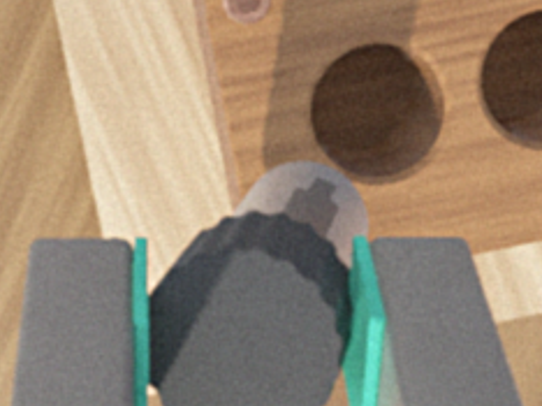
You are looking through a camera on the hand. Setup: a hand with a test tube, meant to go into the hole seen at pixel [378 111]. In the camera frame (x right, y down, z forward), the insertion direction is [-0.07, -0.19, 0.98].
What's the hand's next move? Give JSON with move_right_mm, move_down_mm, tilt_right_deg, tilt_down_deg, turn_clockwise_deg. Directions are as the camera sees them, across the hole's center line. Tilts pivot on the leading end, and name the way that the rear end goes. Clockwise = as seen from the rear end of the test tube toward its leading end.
{"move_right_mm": 10.9, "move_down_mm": -12.8, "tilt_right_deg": 16, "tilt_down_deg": -1, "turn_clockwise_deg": 0}
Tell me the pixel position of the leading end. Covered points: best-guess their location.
x=305, y=221
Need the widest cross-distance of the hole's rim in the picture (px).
137 px
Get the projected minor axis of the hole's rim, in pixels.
132 px
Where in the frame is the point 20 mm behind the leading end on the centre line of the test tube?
x=283, y=263
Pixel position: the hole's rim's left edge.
x=311, y=112
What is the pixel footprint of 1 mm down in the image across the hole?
7.4
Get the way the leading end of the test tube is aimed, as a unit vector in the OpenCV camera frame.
[0.20, -0.21, 0.96]
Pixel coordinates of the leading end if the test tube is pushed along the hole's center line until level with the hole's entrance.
x=296, y=207
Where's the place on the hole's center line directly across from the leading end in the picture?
x=391, y=122
